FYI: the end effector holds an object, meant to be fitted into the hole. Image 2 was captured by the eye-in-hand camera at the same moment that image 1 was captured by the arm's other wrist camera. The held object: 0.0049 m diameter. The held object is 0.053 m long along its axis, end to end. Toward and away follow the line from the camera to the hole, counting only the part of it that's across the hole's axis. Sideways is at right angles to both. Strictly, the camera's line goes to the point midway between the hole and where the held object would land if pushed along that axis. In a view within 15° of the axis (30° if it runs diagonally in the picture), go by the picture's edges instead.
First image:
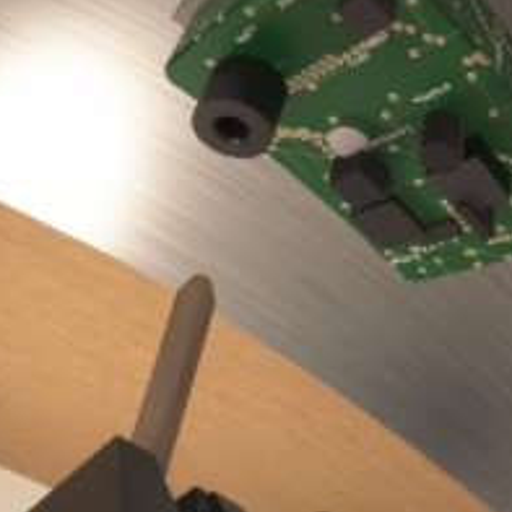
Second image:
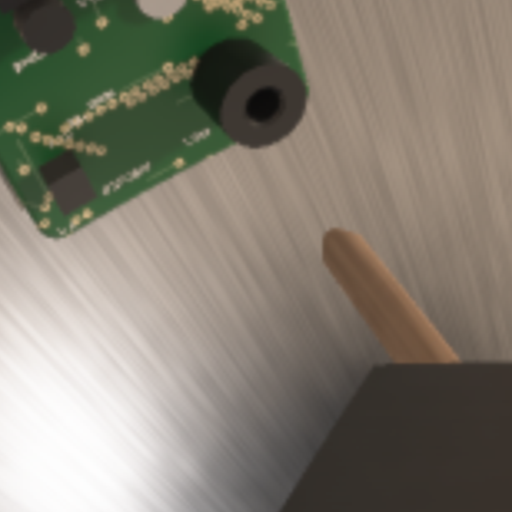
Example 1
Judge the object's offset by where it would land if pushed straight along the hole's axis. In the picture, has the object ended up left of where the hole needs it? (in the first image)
No

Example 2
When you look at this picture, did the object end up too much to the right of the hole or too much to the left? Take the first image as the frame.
right

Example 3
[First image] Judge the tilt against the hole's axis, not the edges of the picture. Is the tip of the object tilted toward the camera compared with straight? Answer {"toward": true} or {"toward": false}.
{"toward": false}

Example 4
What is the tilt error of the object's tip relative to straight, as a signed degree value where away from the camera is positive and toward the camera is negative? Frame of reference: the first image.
+4°

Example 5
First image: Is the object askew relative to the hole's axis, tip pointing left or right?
Left

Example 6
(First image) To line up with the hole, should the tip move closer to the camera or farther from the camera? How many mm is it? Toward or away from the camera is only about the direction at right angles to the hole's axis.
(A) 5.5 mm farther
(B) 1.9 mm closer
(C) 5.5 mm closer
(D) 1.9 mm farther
A

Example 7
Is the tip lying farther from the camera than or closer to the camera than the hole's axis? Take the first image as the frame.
Closer

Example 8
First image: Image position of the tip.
(201, 280)

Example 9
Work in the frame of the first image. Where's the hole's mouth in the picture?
(231, 130)

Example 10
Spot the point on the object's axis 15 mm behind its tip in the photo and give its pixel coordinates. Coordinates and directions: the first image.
(171, 381)

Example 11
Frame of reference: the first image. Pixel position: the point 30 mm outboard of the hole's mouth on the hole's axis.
(174, 274)

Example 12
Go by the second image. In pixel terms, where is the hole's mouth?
(265, 106)

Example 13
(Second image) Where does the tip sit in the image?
(333, 237)

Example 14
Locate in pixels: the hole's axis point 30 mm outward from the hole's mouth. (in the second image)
(373, 206)

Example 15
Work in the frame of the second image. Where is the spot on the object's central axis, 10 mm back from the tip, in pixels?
(372, 289)

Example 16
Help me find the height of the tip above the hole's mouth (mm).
32.6

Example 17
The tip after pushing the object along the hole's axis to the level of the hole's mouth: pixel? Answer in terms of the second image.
(221, 122)

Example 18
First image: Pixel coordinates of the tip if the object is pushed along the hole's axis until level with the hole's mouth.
(262, 115)

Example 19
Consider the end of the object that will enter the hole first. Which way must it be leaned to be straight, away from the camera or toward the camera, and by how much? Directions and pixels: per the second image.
Toward the camera, 3°

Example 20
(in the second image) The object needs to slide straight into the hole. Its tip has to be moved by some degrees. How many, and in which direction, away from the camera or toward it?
3 degrees, toward the camera.
